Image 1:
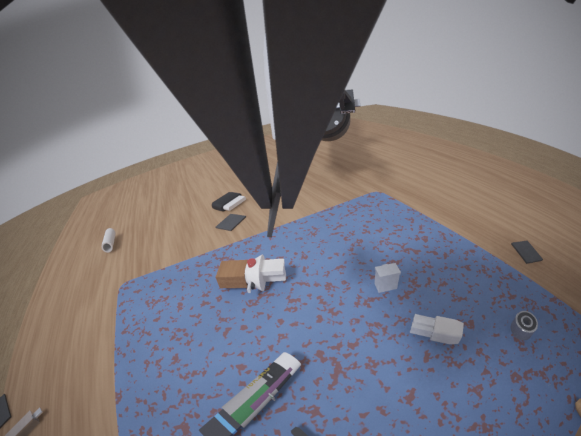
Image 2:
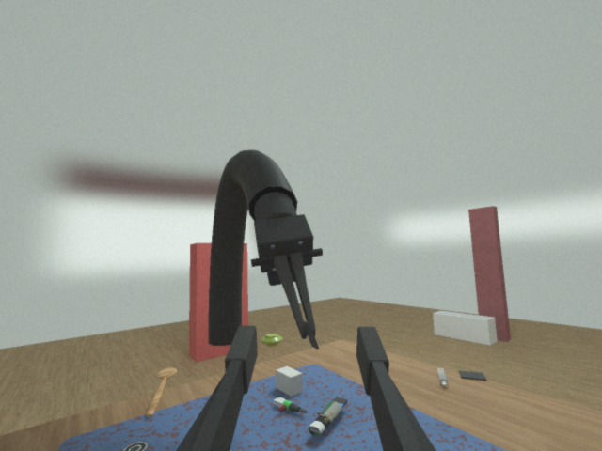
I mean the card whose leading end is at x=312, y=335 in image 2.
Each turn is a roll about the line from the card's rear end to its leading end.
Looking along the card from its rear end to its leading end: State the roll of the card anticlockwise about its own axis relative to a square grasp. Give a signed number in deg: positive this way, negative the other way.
-11
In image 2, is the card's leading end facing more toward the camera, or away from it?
Toward
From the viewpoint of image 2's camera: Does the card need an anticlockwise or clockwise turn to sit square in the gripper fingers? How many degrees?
Clockwise, 11°
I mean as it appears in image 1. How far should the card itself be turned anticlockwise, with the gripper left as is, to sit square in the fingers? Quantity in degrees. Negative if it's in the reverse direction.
+11
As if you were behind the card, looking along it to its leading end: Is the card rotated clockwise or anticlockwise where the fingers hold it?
Clockwise
